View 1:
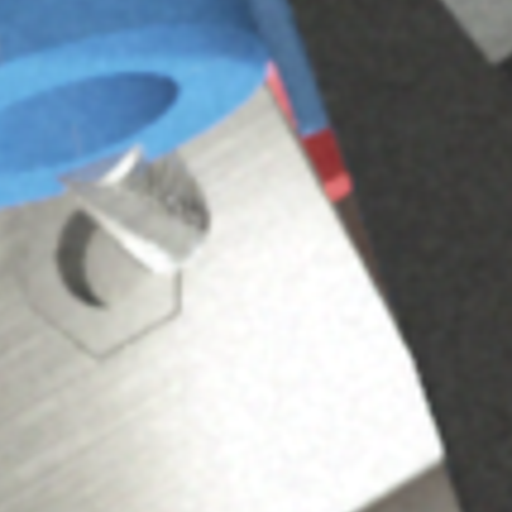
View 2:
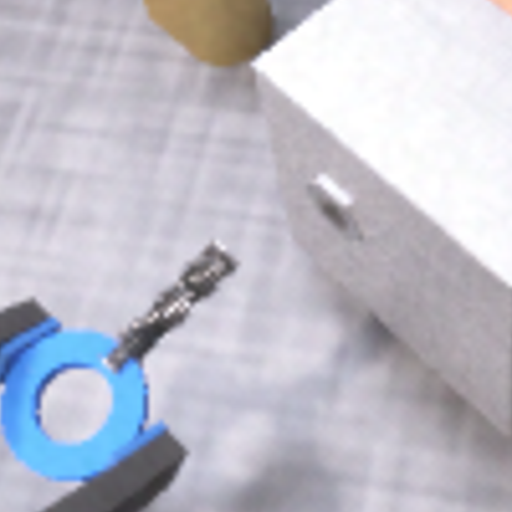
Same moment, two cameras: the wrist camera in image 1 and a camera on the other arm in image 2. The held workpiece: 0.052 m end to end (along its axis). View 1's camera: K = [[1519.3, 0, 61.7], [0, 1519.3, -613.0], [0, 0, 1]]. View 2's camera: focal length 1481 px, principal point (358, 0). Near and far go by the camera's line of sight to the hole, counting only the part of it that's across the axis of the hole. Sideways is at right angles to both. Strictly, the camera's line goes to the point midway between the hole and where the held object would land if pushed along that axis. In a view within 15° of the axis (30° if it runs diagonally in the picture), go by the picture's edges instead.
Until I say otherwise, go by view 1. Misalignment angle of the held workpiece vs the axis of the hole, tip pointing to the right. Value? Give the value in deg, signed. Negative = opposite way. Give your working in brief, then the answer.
Tip at (164, 220)
50 mm back along its center line: (12, 30)
If it were straight, that would be at (85, 163)
The difference has a component of 74.8 px to the left
At about 17.88 px/mm, that's 74.8 / 17.88 = 4.2 mm
Its rear end leans asin(4.2 / 50) = 5° that way, so its tip points to the right
=> 5
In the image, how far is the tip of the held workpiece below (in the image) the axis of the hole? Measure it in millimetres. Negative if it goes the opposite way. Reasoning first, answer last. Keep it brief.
Tip at (164, 220), hole at (101, 254)
Gap along the axis ≈ 20.5 mm
Pushed straight in, it lands at (182, 234)
Its miss has a component of 19.5 px toward the top of the picture
Scale that way ≈ 12.36 px/mm
Offset = 19.5 / 12.36 = 1.6 mm
=> -1.6
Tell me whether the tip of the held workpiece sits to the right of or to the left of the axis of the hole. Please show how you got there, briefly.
Tip at (164, 220), hole at (101, 254)
Gap along the axis ≈ 20.5 mm
Pushed straight in, it lands at (182, 234)
Its miss has a component of 81.9 px to the right
Scale that way ≈ 10.73 px/mm
Offset = 81.9 / 10.73 = 7.6 mm
=> Right
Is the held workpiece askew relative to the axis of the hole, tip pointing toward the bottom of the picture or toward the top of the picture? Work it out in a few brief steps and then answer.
Tip at (164, 220)
50 mm back along its center line: (12, 30)
If it were straight, that would be at (85, 163)
The difference has a component of 136.0 px toward the top of the picture
At about 19.8 px/mm, that's 136.0 / 19.8 = 6.9 mm
Its rear end leans asin(6.9 / 50) = 8° that way, so its tip points toward the bottom of the picture
=> Down
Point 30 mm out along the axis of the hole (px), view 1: (54, 237)
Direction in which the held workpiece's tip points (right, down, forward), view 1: [0.22, 0.63, 0.75]
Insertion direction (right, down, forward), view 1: [0.14, 0.52, 0.84]
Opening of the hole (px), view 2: (333, 213)
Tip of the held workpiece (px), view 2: (226, 252)
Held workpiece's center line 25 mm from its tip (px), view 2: (130, 349)
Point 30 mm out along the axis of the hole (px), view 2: (215, 315)
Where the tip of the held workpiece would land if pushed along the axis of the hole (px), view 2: (305, 185)
